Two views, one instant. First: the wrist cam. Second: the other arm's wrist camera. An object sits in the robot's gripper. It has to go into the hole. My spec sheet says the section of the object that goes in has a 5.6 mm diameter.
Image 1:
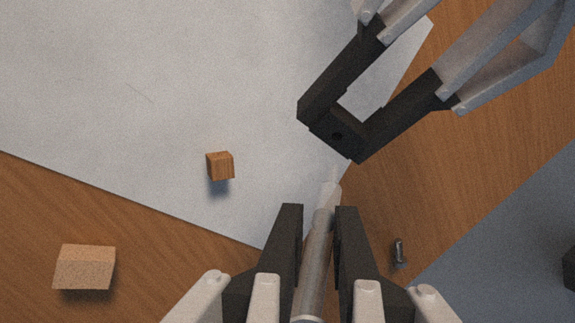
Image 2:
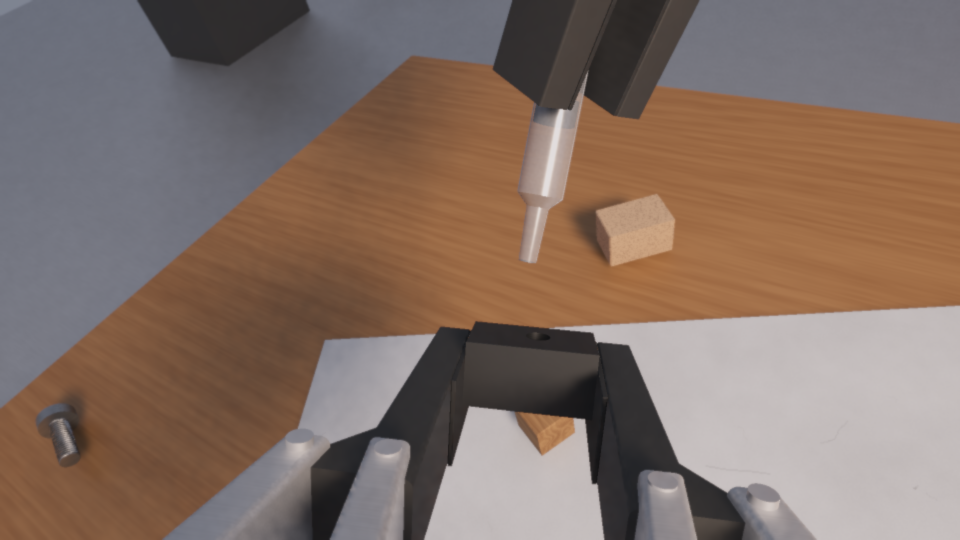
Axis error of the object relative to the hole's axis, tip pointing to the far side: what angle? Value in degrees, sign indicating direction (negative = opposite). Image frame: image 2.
-5

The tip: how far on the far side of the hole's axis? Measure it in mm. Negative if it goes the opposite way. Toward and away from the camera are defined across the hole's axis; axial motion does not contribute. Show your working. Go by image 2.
Image 2: tip at [527, 261], hole at [538, 336]
Image 1: tip at [334, 167], hole at [336, 136]
Let g be the gap along the axis, d the offset away from image 2's camera, and s the offset to the right in image 2
s ≈ -4.4 mm
In image 2 it looks 18.9 mm out along the axis: 0.95 g + 0.31 d = 18.9
In image 1 it looks -1.6 mm across the axis (right is positive): -0.71 d - 0.71 s = -1.6
Solving: g = 17.7 mm, d = 6.7 mm
=> 6.7

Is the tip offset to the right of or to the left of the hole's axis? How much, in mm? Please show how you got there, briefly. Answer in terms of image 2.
Tip at [527, 261], hole at [538, 336]
Gap along the axis ≈ 17.7 mm
Pushed straight in, it lands at [521, 327]
Its miss has a component of 17.2 px left
Scale that way ≈ 3.89 px/mm
Offset = 17.2 / 3.89 = 4.4 mm
=> left, 4.4 mm
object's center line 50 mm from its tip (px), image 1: [319, 241]
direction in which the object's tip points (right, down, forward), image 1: [0.23, -0.64, 0.74]
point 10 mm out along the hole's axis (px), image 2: [541, 298]
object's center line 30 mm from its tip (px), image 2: [549, 144]
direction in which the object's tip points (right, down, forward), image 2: [-0.18, 0.98, 0.13]
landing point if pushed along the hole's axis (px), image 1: [334, 147]

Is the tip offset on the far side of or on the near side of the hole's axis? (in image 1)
far side

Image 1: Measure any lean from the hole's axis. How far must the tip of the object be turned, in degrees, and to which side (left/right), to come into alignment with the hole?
8 degrees, left

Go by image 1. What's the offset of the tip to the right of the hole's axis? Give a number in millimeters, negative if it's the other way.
-1.6

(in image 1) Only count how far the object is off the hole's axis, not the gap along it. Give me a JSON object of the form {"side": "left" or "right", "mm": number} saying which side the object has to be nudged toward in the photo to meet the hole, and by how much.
{"side": "right", "mm": 1.6}
